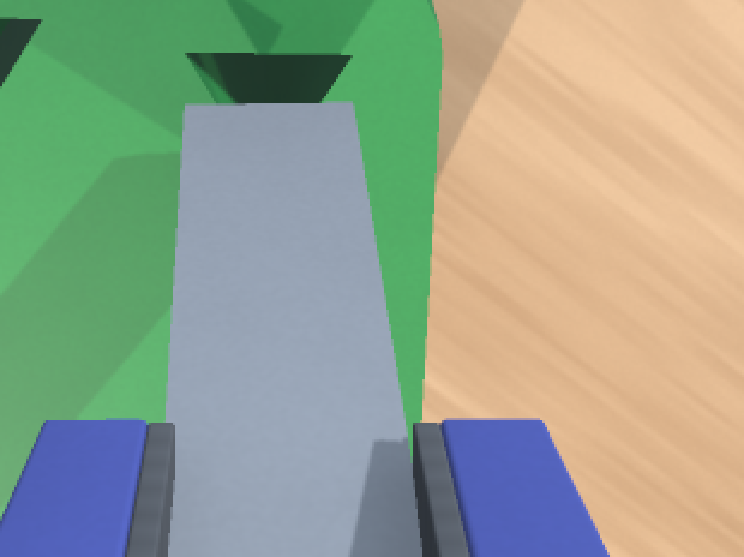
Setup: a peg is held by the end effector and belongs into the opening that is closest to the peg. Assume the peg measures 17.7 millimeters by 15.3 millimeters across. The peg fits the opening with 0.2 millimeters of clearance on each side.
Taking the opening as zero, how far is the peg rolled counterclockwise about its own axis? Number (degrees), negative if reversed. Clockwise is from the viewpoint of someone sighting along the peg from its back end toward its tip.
1
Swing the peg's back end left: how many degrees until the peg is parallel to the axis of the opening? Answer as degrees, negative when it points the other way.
1
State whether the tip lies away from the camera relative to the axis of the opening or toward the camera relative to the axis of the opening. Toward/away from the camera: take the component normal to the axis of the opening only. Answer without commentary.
away
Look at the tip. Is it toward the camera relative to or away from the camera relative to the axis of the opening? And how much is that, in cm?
away, 0.17 cm
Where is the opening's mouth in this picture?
(267, 97)
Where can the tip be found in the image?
(268, 140)
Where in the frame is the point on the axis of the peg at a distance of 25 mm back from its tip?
(275, 290)
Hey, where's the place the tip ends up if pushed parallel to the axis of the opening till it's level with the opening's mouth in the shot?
(268, 111)
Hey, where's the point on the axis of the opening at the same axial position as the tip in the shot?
(268, 126)
